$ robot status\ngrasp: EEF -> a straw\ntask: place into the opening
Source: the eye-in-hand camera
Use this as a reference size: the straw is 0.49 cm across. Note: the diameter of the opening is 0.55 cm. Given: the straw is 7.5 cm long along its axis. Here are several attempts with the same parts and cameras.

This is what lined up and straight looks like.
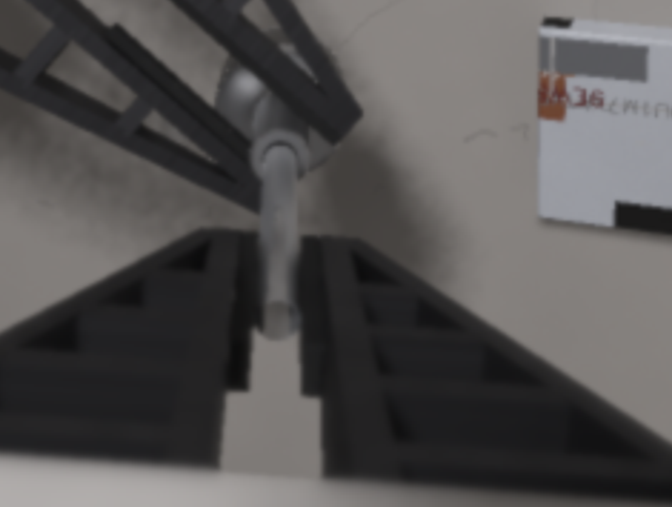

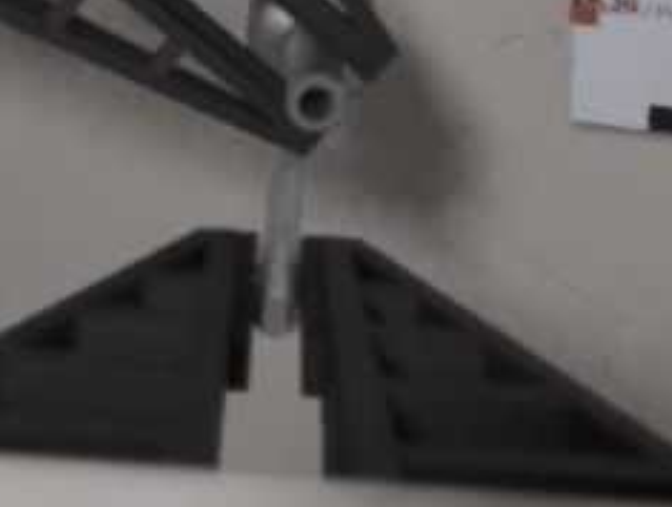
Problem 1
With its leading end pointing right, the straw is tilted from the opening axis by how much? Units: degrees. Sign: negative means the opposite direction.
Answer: 0.5
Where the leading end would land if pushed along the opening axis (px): [286, 160]

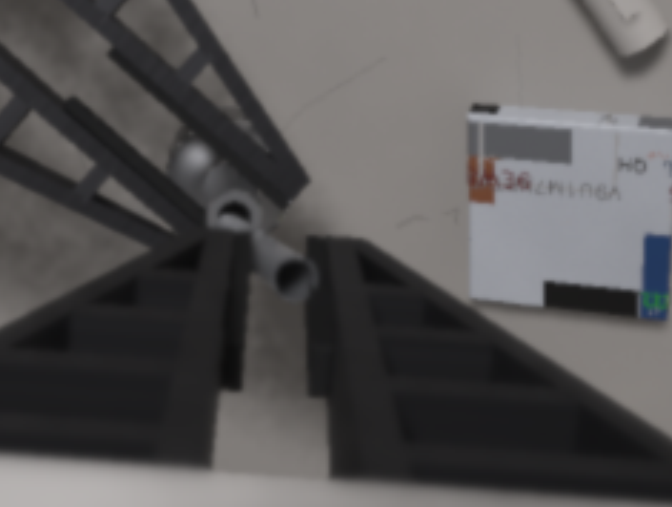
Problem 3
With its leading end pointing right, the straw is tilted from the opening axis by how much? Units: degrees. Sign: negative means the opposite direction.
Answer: -4.1
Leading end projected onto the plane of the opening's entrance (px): [227, 217]

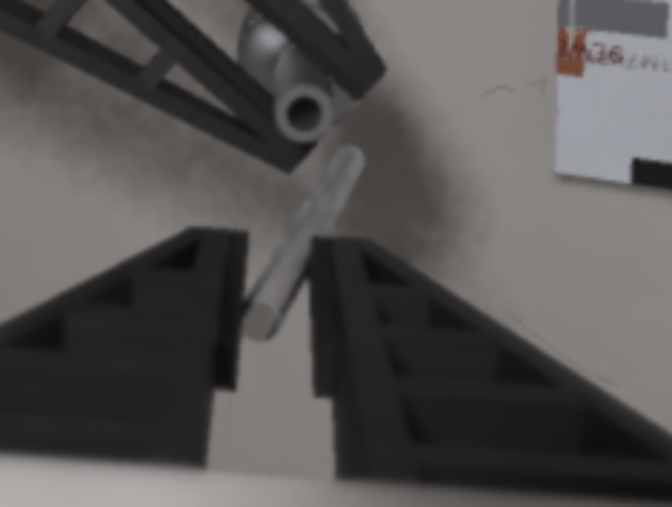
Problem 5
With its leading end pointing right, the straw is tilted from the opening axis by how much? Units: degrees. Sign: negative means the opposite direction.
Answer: 9.3
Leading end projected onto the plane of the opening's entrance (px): [347, 155]

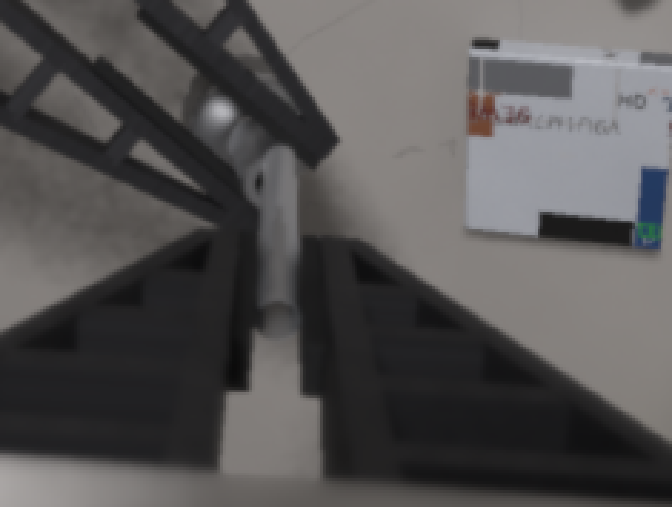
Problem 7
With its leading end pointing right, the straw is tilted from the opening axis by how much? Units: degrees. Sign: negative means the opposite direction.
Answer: 6.2
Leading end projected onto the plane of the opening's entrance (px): [272, 144]

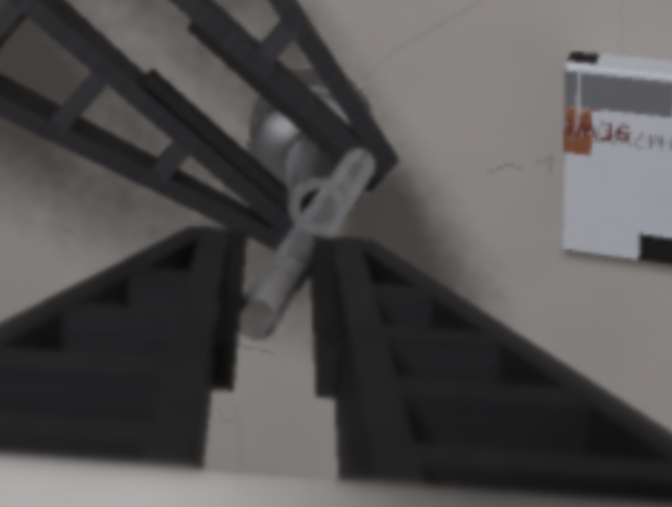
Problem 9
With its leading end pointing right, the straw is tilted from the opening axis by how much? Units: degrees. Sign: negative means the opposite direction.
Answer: 10.7
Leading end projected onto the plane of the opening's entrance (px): [357, 162]
